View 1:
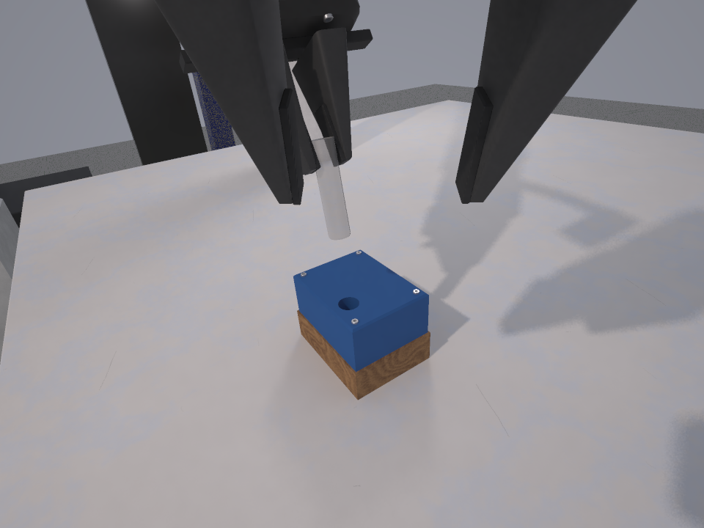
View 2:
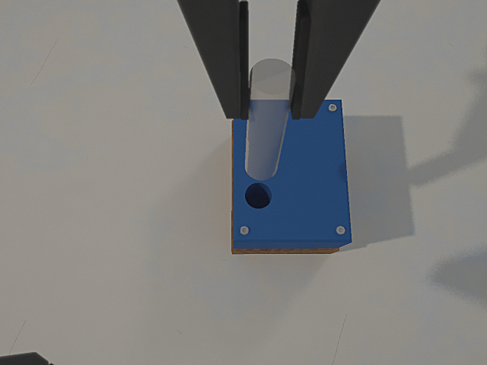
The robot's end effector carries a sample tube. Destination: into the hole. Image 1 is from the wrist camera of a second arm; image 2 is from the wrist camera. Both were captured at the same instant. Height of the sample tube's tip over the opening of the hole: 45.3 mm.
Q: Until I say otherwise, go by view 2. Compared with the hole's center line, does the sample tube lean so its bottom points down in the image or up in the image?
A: down
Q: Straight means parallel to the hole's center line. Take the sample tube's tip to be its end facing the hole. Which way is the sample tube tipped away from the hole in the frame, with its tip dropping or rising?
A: dropping
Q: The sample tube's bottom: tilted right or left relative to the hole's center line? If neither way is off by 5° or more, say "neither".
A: neither
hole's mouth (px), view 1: (348, 303)
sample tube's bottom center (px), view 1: (339, 236)
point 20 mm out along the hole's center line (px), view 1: (346, 275)
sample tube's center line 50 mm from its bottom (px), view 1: (322, 141)
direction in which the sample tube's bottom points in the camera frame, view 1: [0.16, 0.92, 0.36]
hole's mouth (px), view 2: (258, 195)
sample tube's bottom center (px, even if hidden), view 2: (260, 167)
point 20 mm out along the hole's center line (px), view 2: (260, 185)
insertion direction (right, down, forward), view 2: [-0.01, 0.26, 0.97]
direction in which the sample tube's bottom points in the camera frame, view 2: [-0.02, 0.44, 0.90]
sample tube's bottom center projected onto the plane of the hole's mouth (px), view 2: (256, 194)
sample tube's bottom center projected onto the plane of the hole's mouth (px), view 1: (346, 303)
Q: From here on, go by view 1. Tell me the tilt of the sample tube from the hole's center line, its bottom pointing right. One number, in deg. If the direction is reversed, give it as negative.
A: 5
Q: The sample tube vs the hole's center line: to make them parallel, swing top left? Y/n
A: no
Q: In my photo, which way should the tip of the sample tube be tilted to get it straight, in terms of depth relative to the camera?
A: Away from the camera
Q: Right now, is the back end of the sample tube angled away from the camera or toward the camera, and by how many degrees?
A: Away from the camera, 10 degrees
